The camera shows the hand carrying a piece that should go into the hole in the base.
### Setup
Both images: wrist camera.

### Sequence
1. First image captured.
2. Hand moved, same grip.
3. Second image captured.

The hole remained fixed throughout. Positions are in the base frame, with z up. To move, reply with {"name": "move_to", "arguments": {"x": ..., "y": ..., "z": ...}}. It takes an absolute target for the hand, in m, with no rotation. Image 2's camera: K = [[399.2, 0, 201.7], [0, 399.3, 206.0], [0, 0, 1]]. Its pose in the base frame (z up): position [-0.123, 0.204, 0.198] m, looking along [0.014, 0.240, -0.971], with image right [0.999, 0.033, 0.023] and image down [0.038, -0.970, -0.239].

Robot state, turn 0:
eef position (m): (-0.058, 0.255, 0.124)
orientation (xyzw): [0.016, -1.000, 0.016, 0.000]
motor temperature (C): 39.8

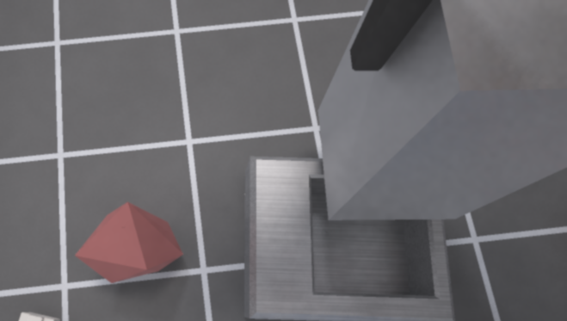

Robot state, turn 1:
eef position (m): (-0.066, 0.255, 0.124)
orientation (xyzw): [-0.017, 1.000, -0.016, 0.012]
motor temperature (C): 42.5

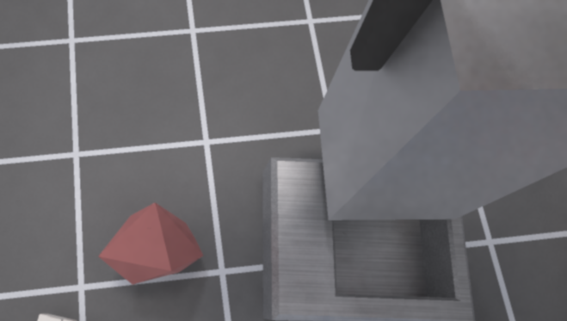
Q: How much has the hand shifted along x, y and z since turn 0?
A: (-0.008, 0.000, 0.000)
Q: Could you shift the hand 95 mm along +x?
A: {"name": "move_to", "arguments": {"x": 0.029, "y": 0.255, "z": 0.124}}
